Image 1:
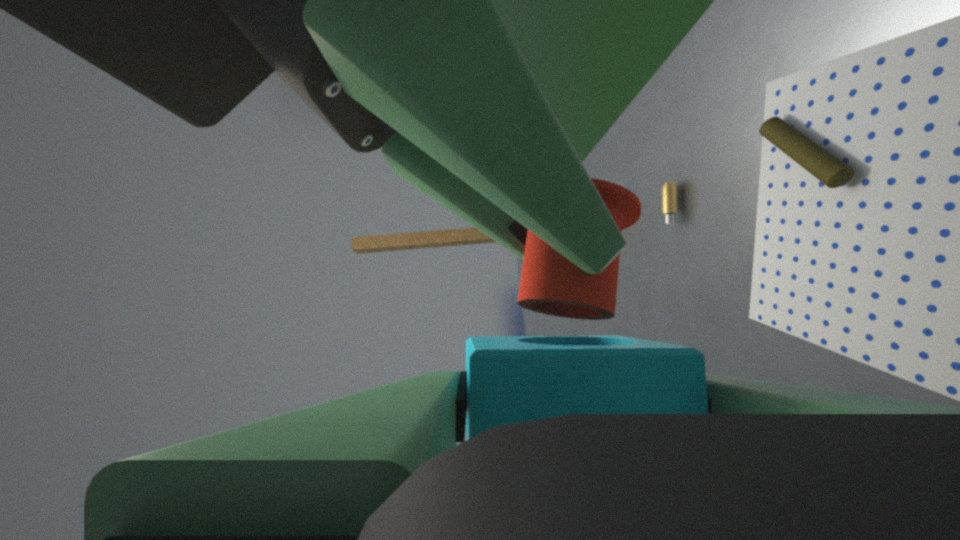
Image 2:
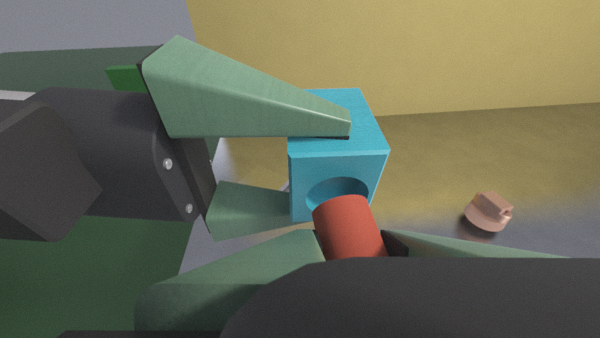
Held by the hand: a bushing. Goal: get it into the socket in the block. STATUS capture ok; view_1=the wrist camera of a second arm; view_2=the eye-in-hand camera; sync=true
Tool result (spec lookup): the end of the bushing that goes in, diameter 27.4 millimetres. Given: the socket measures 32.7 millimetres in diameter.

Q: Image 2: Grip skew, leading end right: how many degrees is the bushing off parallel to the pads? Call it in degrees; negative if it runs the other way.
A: -11
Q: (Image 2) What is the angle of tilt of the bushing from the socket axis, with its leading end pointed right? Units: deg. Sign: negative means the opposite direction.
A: -5
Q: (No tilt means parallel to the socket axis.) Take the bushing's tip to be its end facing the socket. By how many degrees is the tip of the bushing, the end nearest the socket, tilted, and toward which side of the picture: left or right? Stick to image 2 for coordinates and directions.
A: 5° to the left
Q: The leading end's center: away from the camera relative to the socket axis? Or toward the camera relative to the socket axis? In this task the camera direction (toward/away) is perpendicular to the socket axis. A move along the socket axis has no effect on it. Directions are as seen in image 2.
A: toward
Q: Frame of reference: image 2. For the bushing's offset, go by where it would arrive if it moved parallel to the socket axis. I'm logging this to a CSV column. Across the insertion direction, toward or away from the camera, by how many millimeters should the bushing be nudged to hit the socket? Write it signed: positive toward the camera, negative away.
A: -2.9
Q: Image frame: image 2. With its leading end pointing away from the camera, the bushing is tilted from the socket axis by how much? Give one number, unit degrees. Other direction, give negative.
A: -12
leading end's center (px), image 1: [564, 310]
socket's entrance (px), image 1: [574, 340]
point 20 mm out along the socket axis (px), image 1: [572, 271]
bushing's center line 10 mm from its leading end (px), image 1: [568, 276]
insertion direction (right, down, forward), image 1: [0.00, 0.99, -0.11]
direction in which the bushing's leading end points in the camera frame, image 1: [-0.17, 0.96, -0.24]
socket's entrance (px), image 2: [337, 197]
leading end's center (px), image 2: [339, 208]
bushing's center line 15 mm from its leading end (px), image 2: [348, 238]
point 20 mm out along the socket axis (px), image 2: [344, 232]
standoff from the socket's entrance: 8.7 mm
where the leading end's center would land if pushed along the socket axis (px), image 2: [336, 194]
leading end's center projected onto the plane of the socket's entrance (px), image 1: [565, 340]
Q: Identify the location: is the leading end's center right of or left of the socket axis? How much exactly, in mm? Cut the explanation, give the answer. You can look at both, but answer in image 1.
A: 2.5 mm left
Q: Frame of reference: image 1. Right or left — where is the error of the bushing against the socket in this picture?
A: Left
